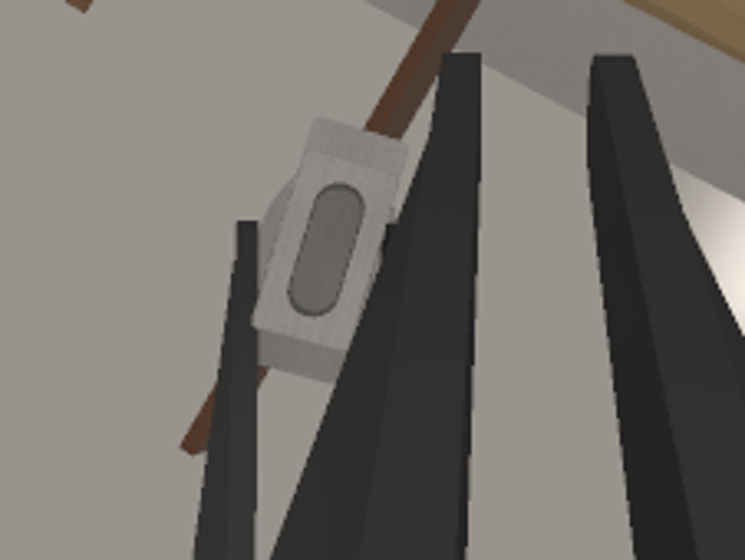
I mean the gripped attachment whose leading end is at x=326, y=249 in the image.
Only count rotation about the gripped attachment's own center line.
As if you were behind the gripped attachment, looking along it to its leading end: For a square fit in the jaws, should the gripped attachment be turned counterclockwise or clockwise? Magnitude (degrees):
Clockwise, 16 degrees

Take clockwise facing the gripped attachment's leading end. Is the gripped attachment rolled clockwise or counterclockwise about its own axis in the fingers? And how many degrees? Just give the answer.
Clockwise, 16 degrees

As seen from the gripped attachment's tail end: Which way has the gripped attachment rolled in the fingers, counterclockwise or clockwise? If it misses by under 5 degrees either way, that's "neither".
Counterclockwise
